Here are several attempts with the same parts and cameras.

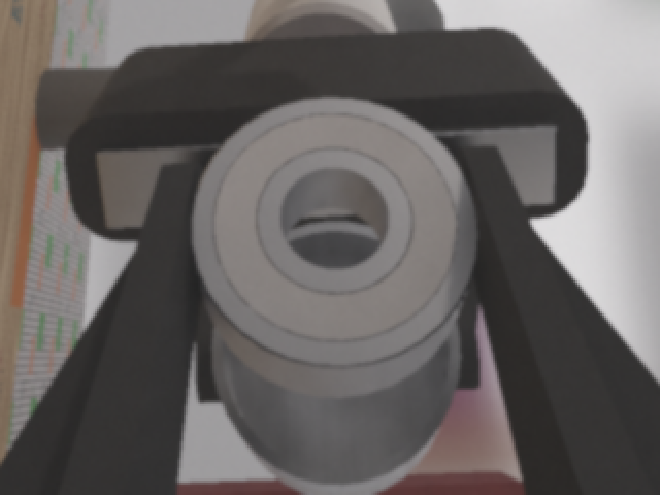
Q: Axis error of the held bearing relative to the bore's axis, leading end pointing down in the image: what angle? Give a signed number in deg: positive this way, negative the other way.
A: 4
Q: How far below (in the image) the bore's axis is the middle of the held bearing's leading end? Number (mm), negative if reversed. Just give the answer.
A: -4
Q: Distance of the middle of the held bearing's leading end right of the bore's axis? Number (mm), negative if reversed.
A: 0
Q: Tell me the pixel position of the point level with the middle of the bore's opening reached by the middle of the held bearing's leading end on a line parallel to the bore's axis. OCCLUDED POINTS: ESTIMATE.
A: (336, 316)

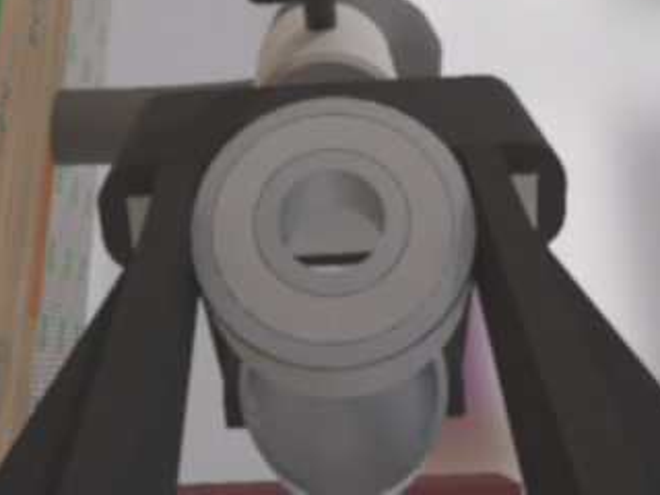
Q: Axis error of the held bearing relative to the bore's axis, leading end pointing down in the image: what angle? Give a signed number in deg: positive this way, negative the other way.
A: 3
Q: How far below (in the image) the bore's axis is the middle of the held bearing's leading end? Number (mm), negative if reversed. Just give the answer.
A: -3
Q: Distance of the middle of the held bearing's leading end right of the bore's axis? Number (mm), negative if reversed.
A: 0
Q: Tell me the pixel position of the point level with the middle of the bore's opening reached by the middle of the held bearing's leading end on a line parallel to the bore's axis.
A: (342, 360)

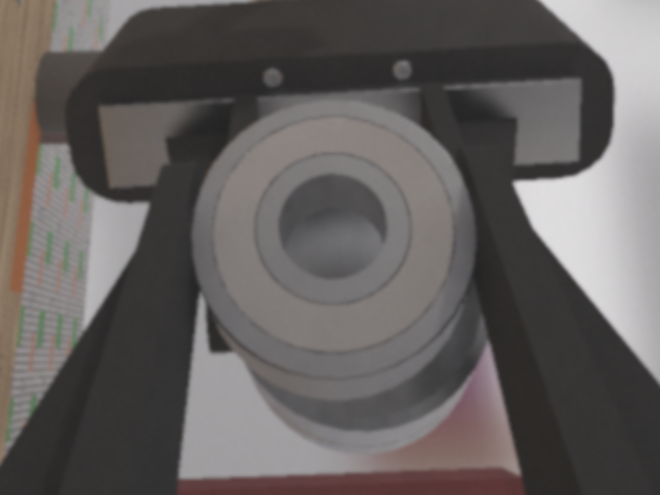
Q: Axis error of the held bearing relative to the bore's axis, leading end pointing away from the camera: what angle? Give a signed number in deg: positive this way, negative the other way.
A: 0
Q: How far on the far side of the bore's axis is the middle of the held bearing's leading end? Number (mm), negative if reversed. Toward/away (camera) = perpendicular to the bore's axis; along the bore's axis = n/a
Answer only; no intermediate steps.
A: -1
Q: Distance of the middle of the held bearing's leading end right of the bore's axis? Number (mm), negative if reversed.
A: -3
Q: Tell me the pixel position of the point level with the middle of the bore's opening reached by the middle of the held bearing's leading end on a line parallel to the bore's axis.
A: (336, 285)

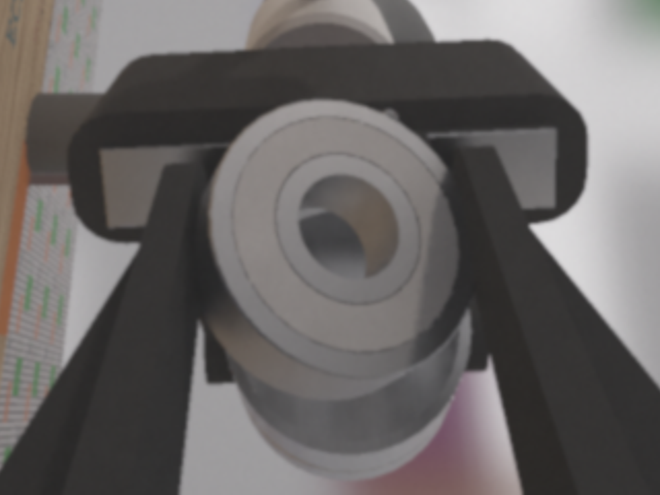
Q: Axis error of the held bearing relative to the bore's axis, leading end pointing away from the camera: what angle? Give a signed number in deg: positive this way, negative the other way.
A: 2
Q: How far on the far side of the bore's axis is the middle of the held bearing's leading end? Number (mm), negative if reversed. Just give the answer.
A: -1
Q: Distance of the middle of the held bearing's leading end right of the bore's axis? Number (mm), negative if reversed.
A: -4
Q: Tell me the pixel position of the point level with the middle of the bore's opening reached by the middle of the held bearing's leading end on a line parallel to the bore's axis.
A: (322, 322)

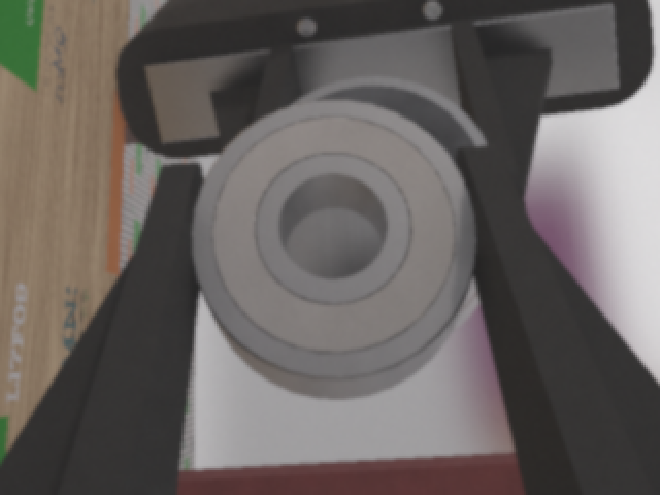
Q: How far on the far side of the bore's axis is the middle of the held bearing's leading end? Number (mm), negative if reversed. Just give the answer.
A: -13
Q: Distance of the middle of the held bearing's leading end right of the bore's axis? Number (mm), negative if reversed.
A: -8
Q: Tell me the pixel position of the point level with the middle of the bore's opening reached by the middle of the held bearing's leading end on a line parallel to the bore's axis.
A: (345, 279)

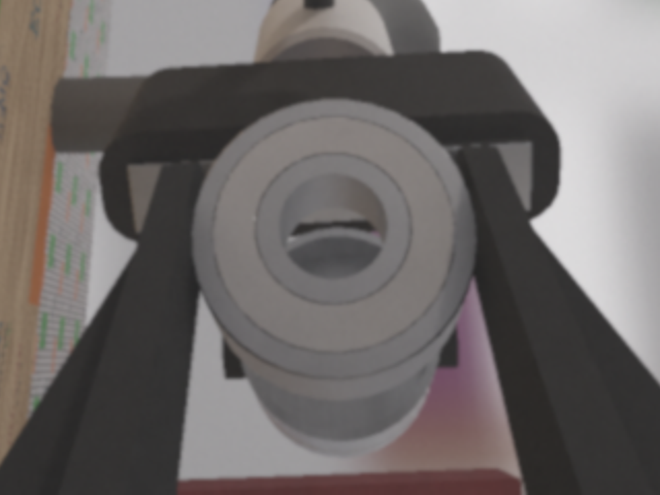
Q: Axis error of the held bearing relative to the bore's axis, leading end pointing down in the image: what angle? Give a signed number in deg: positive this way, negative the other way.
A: 0
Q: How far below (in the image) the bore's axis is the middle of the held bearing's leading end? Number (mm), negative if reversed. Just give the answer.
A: 6
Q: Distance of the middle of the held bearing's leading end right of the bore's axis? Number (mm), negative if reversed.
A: 0
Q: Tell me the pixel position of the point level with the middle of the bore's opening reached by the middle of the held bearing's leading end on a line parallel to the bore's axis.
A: (340, 356)

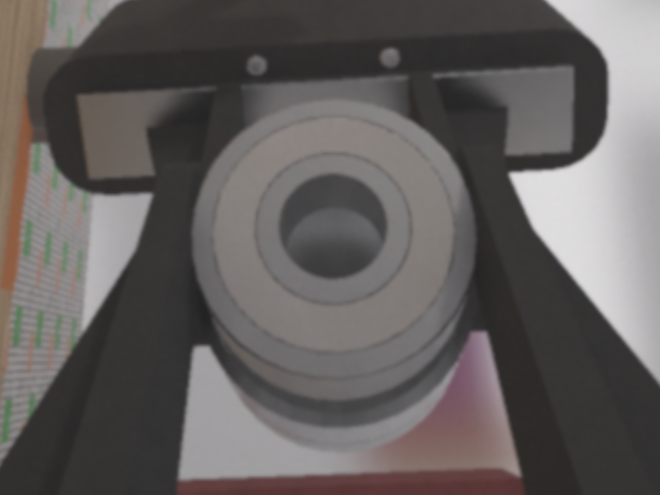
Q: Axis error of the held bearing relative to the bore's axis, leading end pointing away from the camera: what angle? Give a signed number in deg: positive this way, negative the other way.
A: 0
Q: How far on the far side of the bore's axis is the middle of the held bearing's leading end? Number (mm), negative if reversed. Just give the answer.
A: 0
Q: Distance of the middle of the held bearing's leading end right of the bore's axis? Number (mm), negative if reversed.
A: 0
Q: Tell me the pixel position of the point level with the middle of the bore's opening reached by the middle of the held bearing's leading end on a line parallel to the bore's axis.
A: (335, 270)

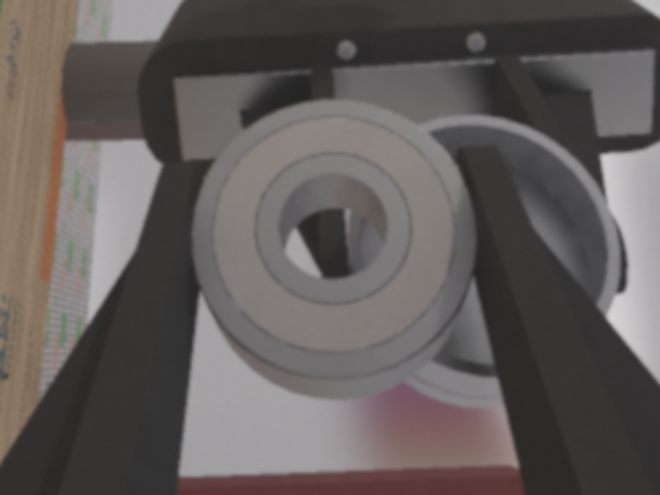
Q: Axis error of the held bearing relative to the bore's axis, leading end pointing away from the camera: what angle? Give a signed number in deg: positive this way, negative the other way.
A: 0
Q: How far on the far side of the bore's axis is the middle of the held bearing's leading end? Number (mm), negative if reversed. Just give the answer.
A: -12
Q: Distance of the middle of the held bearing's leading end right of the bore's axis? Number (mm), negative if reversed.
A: -21
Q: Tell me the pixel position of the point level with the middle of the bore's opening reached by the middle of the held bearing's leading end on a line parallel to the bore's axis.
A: (336, 279)
